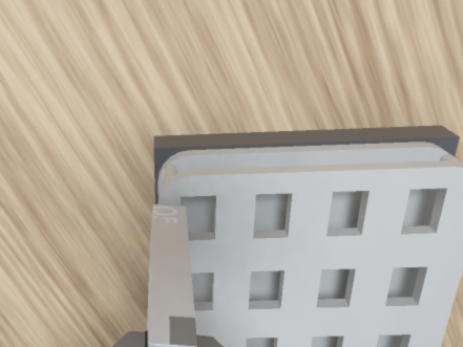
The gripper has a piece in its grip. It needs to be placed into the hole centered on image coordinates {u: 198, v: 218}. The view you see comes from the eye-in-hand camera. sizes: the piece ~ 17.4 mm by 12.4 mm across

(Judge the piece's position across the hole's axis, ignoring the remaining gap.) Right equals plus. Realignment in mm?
12.1 mm

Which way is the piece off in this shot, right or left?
It's off to the left.

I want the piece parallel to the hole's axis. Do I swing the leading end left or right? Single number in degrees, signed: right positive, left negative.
-1

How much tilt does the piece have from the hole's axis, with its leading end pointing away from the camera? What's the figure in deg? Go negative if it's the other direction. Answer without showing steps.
0

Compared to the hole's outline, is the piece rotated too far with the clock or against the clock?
with

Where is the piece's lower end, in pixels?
(167, 226)

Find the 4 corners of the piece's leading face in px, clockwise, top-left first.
(153, 204), (185, 206), (181, 246), (150, 245)

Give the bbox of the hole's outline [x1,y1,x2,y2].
[180, 195, 216, 240]

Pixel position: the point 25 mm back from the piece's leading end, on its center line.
(168, 256)

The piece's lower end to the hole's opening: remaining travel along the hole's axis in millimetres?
4.6 mm

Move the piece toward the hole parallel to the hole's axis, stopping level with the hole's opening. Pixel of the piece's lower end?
(167, 221)
